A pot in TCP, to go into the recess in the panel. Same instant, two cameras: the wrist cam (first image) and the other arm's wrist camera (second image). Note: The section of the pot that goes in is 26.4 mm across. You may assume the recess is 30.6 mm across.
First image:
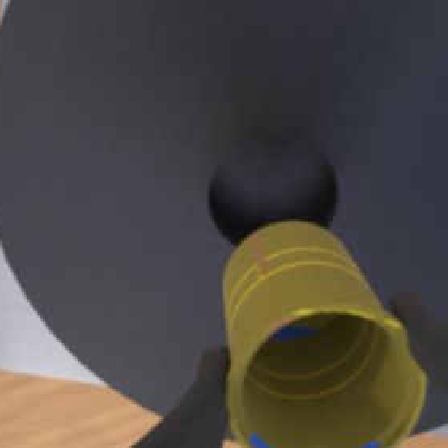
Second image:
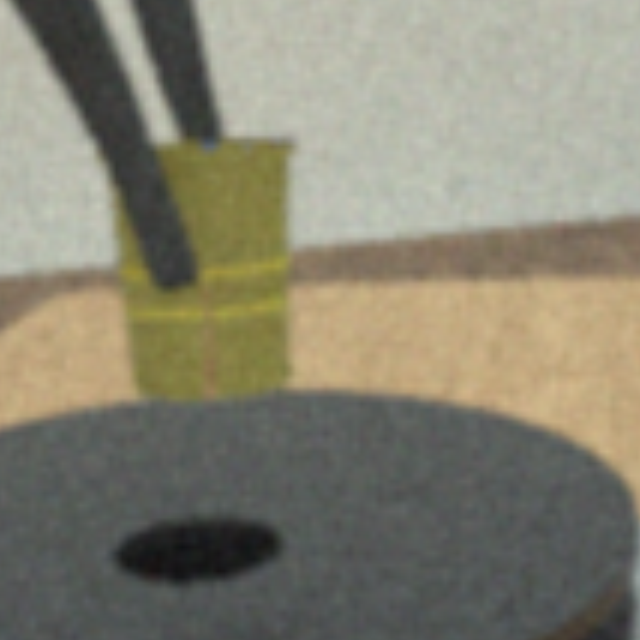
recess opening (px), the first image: [273, 197]
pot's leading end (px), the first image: [288, 282]
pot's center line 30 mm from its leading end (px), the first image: [318, 365]
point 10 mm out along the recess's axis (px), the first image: [277, 214]
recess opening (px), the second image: [198, 548]
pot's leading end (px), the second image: [212, 382]
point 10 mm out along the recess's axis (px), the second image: [192, 495]
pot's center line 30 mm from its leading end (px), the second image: [200, 197]
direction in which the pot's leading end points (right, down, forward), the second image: [0.06, 0.95, 0.31]
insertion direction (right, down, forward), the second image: [0.08, 0.92, 0.37]
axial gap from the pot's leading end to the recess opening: 30.6 mm
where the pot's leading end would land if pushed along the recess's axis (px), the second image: [227, 551]
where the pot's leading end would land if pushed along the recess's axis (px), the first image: [277, 219]
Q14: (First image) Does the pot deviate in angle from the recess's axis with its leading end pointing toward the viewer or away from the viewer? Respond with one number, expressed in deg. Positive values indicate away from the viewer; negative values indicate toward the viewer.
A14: 0.4
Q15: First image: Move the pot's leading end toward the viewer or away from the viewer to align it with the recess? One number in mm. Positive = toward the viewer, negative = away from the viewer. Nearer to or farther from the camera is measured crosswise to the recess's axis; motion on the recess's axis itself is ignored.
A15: 5.7
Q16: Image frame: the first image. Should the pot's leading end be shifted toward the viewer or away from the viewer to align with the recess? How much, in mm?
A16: toward, 5.7 mm
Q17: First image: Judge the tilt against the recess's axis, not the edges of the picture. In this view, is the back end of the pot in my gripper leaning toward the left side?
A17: No
